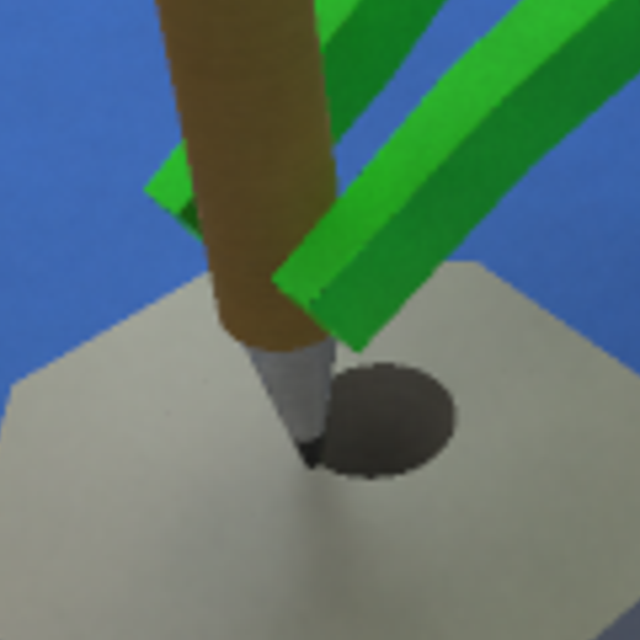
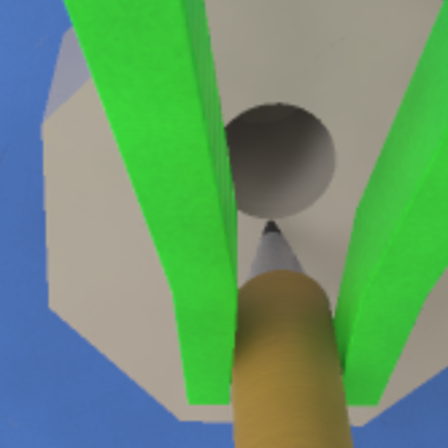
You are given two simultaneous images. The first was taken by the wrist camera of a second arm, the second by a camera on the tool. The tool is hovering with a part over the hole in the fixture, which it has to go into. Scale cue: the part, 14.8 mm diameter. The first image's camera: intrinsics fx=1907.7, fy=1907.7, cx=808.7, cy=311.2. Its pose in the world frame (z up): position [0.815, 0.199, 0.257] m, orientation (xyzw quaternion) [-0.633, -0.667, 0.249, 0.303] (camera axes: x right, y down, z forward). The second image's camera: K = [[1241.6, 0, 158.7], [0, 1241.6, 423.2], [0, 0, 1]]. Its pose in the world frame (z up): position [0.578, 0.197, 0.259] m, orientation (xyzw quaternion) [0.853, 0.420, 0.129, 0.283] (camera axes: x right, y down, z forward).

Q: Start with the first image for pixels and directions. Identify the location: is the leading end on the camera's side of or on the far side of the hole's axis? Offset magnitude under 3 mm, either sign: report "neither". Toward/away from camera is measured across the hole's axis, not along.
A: Camera's side

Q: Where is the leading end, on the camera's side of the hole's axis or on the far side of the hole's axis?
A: Camera's side

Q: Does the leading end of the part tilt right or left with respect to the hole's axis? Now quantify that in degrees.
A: Right, 0.9°
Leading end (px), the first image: (312,465)
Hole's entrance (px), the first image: (377,419)
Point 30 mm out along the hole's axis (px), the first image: (359,243)
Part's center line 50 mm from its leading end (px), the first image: (260,152)
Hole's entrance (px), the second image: (273,162)
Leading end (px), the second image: (270,223)
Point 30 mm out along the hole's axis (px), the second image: (285,254)
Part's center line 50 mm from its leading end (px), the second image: (289,405)
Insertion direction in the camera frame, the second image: [0.02, -0.59, 0.81]
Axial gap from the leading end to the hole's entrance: 0.2 mm
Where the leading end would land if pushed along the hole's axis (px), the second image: (270,223)
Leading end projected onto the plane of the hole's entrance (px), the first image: (312,466)
